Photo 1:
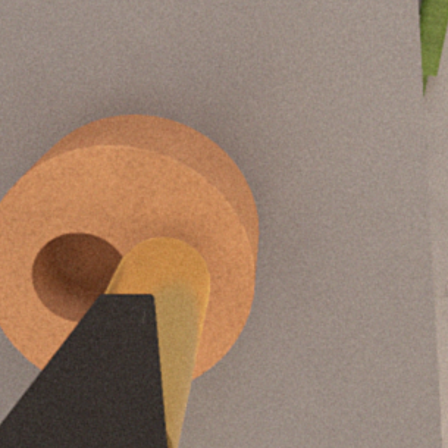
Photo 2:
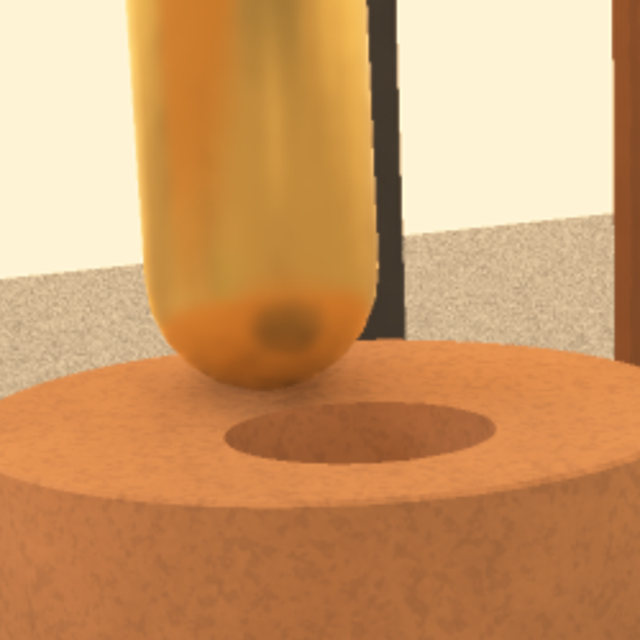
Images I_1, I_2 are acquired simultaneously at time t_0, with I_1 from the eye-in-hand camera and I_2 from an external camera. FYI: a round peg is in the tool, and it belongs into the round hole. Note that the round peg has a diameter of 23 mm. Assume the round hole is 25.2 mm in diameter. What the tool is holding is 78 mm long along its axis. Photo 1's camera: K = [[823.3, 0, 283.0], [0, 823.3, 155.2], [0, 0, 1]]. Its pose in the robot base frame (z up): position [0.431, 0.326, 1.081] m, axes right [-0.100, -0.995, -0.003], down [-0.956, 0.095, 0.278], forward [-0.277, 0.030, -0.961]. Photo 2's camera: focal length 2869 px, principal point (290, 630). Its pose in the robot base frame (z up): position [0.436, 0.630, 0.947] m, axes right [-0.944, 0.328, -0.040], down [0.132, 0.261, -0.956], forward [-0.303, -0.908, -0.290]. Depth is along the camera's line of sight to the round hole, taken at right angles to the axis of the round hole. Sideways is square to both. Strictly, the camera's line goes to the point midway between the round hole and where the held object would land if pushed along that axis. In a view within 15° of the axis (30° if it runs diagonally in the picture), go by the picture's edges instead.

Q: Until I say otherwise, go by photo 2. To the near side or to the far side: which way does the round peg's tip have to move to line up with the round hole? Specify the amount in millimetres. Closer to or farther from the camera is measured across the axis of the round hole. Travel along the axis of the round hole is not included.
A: Near side, 21.3 mm
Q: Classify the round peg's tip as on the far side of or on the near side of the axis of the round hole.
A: Far side
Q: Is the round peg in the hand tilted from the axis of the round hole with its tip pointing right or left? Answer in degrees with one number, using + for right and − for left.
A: 1
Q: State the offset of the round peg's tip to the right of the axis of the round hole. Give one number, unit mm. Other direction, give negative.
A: -8.7
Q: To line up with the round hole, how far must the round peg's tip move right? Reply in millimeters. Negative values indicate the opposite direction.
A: 8.7
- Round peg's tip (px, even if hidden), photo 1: (168, 266)
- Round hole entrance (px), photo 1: (80, 278)
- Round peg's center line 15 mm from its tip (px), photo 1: (160, 291)
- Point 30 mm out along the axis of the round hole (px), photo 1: (48, 335)
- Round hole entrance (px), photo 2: (359, 431)
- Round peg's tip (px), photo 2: (267, 385)
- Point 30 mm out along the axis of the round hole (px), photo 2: (348, 103)
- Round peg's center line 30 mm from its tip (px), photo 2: (250, 80)
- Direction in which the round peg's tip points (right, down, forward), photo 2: [0.05, 0.95, 0.29]
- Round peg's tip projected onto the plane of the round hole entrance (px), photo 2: (267, 387)
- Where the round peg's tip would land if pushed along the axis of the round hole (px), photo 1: (169, 265)
